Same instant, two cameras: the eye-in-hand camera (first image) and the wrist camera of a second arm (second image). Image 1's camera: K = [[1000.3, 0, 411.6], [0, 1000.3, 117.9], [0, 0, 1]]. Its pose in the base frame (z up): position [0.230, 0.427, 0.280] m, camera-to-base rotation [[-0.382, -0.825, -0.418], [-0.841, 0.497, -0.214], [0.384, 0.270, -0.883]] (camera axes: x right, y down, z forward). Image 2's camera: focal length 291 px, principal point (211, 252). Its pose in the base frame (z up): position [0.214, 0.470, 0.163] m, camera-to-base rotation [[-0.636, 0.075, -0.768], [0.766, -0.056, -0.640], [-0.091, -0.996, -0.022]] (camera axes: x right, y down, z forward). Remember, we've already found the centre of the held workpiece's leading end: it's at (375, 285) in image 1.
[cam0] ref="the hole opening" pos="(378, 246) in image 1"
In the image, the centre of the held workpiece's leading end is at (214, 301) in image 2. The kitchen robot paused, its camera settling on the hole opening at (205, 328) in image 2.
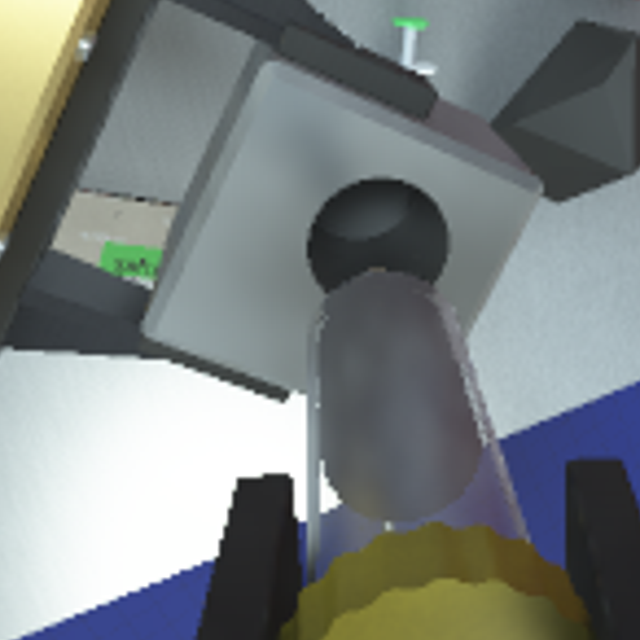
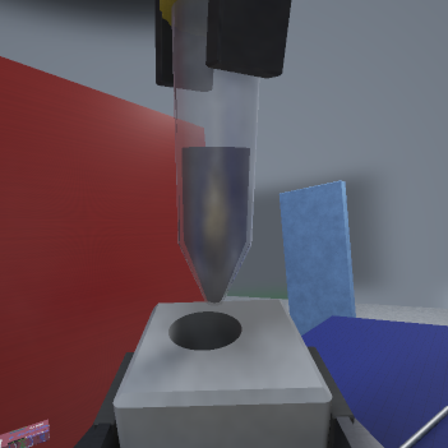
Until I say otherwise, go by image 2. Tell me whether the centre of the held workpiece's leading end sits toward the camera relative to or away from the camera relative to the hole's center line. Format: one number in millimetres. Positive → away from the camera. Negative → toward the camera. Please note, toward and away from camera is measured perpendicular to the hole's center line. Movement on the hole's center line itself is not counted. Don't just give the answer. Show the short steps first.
Image 2: tip at (214, 301), hole at (205, 328)
Image 1: tip at (375, 285), hole at (378, 246)
Let g be the gap along the axis, d the offset away from image 2's camera, and s the offset to the right in image 2
s ≈ 3.3 mm
In image 2 it looks 8.0 mm out along the axis: 0.86 g + 0.51 d - 0.01 s = 8.0
In image 1 it looks -2.4 mm across the axis (right is positive): 0.76 d - 0.64 s = -2.4
Solving: g = 9.6 mm, d = -0.4 mm
Answer: -0.4
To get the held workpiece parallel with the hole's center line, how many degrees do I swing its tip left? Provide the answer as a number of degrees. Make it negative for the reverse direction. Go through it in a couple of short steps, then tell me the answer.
Tip at (214, 301)
50 mm back along its center line: (216, 131)
If it were straight, that would be at (207, 131)
The difference has a component of 8.4 px right
At about 3.74 px/mm, that's 8.4 / 3.74 = 2.2 mm
Its rear end leans asin(2.2 / 50) = 3° that way, so its tip points left
Answer: -3
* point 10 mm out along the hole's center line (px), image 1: (385, 268)
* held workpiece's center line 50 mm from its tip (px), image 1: (405, 475)
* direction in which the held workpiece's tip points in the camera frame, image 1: [-0.10, -0.26, 0.96]
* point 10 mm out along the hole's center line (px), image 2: (203, 300)
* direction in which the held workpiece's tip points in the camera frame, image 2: [-0.01, 0.96, 0.29]
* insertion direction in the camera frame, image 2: [0.04, 0.96, 0.27]
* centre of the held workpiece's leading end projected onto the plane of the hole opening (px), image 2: (215, 328)
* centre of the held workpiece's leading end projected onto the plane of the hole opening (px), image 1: (369, 263)
